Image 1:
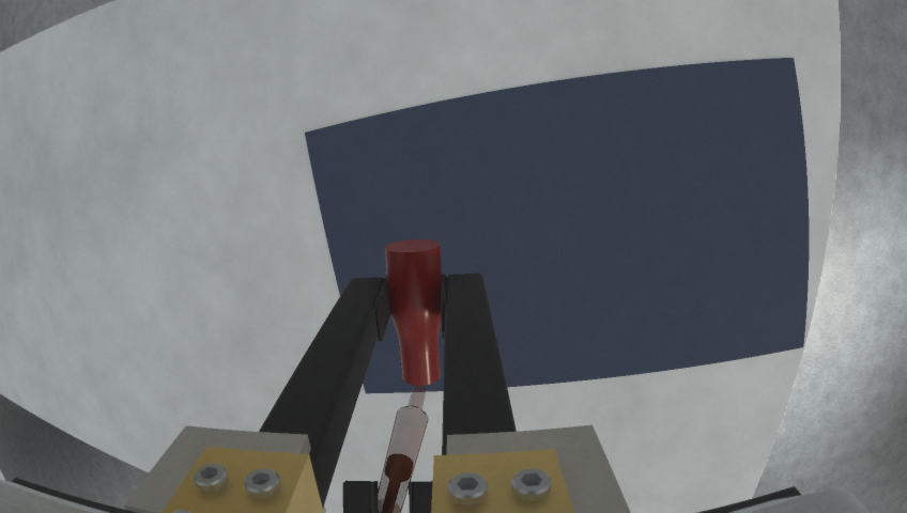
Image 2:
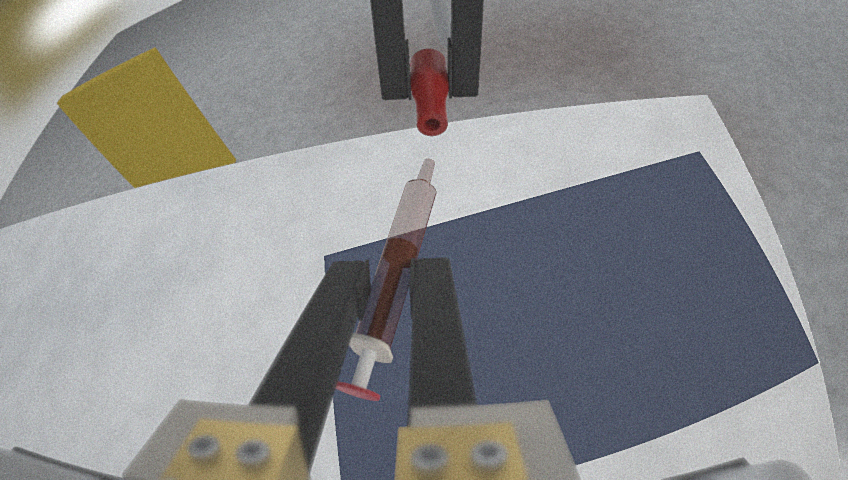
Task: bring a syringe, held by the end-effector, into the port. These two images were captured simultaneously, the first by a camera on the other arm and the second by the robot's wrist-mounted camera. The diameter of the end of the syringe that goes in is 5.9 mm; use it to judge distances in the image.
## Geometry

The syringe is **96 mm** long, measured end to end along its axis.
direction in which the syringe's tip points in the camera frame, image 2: [0.26, -0.84, 0.48]
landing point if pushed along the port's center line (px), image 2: [428, 144]
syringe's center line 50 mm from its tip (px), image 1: [396, 477]
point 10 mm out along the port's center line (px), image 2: [433, 141]
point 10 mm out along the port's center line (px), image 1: [423, 401]

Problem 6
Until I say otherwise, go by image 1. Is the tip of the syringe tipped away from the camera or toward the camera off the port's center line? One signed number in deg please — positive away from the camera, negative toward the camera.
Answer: -6

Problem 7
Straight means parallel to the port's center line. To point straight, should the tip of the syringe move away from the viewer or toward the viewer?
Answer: away
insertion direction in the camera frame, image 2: [-0.02, -0.82, 0.57]

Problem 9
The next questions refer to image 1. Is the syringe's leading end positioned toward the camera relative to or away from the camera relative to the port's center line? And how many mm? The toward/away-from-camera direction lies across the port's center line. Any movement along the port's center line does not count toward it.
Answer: away, 11.1 mm
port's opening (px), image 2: [432, 124]
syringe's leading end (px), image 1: [420, 387]
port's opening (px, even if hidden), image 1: [421, 376]
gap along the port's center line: 10.7 mm

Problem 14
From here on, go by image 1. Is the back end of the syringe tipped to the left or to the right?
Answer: left

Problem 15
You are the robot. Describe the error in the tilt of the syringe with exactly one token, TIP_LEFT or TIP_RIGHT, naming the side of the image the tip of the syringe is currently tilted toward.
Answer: TIP_RIGHT
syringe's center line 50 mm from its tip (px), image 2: [395, 268]
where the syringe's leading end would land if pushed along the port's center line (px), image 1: [418, 362]
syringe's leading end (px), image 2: [429, 162]

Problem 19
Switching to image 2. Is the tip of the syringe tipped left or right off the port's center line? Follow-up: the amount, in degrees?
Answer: right, 16°

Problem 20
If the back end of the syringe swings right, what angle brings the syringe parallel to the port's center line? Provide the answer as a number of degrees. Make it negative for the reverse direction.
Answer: 16
